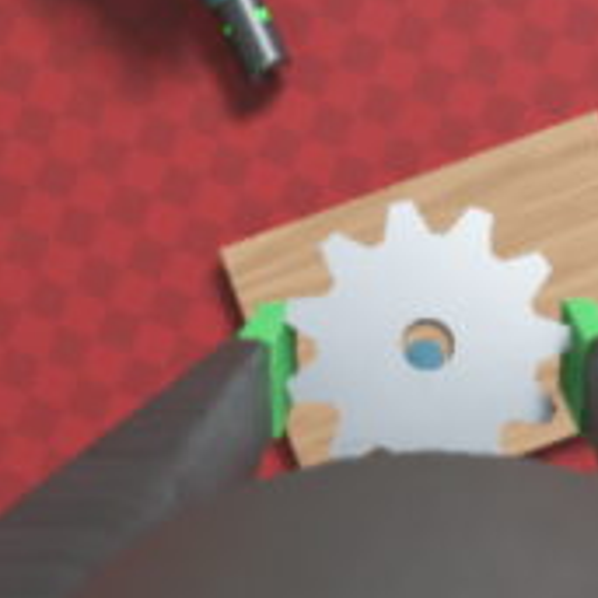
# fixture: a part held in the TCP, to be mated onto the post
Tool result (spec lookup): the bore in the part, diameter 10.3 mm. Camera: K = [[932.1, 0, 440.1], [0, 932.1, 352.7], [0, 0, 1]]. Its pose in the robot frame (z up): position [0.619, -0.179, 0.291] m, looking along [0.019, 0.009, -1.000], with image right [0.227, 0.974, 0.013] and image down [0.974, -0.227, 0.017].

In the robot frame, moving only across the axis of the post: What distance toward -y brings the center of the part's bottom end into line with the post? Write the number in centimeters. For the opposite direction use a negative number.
0.10
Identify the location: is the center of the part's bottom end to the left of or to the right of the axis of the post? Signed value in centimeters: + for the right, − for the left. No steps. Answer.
0.04
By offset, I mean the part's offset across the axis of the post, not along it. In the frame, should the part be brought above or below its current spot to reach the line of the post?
Below
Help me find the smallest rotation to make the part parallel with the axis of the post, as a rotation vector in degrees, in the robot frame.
[2, 3, 0]
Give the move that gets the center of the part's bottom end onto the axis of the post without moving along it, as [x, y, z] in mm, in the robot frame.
[2.5, -1.0, 0.0]
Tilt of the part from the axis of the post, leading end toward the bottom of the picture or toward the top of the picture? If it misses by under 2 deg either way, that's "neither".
down
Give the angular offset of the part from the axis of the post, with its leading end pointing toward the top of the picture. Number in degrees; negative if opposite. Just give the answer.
-3.9
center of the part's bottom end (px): [425, 349]
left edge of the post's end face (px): [404, 359]
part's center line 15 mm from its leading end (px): [427, 345]
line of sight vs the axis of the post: 1.4 deg
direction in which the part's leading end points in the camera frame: [-0.04, 0.05, 1.00]
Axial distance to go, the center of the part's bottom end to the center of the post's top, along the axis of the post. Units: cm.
Hard to tell when looking along the axis: probably 1.40 to 3.80 cm. A look from the side would help.
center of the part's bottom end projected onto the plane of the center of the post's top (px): [425, 348]
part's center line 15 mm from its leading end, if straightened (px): [425, 351]
